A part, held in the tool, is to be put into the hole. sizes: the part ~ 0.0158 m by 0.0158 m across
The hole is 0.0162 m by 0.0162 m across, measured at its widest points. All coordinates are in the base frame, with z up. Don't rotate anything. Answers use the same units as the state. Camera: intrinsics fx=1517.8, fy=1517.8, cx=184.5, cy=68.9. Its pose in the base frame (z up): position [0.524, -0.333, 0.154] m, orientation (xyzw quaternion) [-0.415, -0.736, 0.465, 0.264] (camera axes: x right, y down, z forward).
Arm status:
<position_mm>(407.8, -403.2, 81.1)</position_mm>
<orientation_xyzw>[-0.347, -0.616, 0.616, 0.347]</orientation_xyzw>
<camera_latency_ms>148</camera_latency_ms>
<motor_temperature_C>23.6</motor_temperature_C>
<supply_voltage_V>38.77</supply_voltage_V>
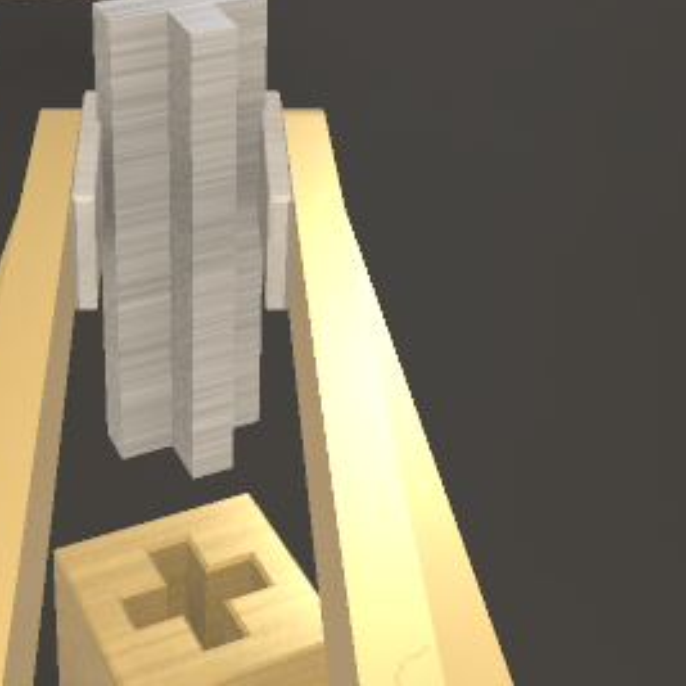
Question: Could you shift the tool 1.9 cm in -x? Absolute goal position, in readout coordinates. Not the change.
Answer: (388.8, -403.2, 81.1)
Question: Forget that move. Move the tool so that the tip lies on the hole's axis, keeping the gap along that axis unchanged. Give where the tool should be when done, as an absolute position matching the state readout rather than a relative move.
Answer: (408.5, -401.1, 81.1)
